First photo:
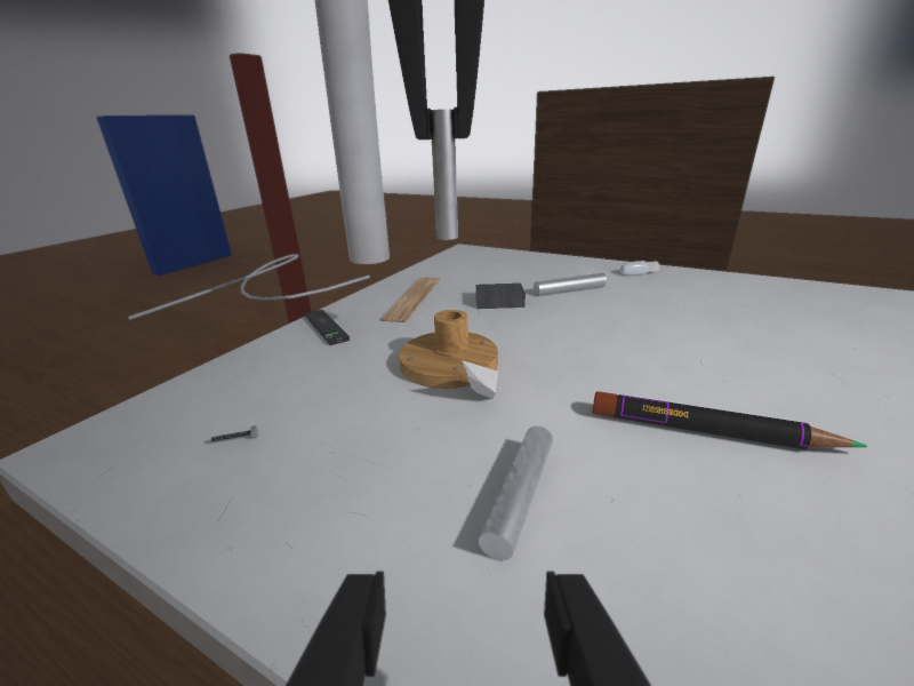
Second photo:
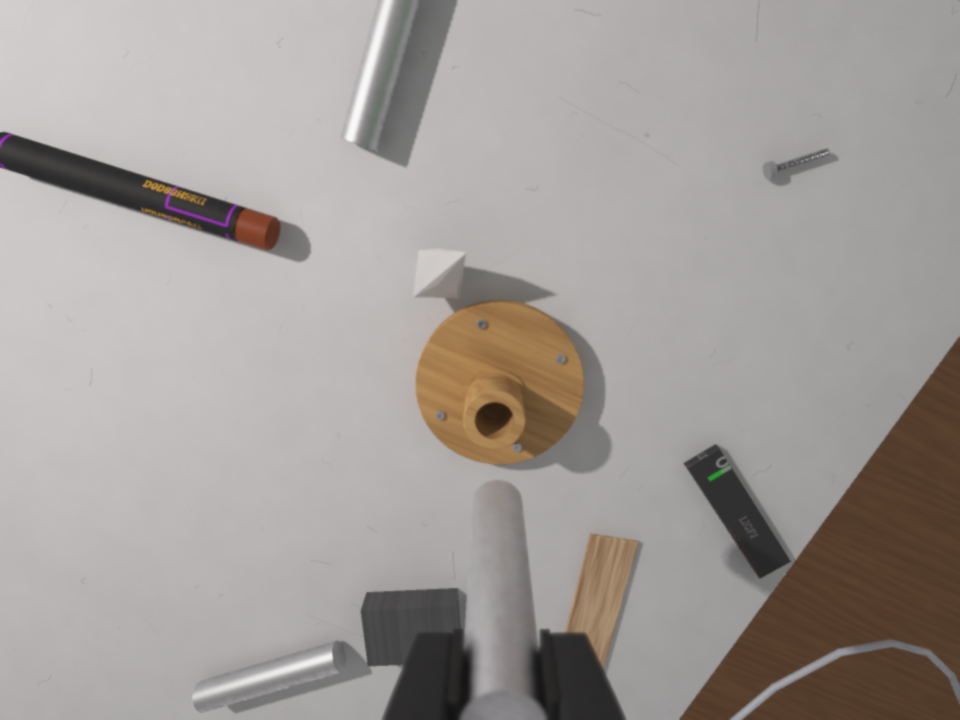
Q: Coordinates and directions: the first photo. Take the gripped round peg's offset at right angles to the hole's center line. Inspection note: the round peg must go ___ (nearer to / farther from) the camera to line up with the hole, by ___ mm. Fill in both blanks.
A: Nearer to, 4.8 mm
